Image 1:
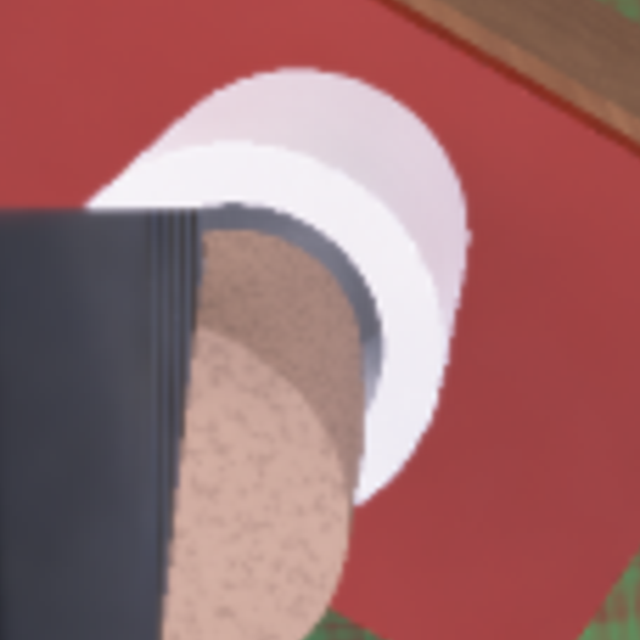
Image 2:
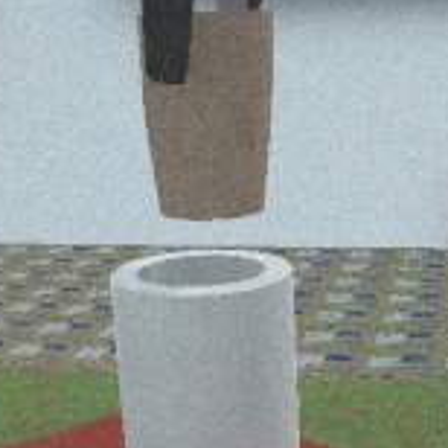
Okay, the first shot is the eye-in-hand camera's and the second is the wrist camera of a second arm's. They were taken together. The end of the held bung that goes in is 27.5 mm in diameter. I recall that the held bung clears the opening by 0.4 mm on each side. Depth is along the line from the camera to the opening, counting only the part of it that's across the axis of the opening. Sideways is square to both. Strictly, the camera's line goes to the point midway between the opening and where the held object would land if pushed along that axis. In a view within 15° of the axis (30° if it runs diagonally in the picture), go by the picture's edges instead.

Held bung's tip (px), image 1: [237, 351]
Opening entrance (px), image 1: [238, 345]
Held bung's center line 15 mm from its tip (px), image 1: [209, 399]
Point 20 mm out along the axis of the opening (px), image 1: [203, 407]
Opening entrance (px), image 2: [201, 270]
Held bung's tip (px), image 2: [212, 210]
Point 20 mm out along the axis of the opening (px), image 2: [196, 178]
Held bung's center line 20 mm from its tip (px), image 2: [208, 118]
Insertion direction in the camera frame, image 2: [0.01, 0.98, 0.20]
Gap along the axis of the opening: 12.6 mm
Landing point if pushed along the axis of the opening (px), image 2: [214, 267]
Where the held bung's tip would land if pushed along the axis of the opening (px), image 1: [257, 315]
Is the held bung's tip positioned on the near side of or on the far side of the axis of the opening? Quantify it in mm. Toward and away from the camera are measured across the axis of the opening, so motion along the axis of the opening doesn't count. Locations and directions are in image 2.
2.1 mm to the far side
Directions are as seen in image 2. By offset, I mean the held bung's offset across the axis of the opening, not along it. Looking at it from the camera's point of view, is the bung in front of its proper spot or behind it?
behind
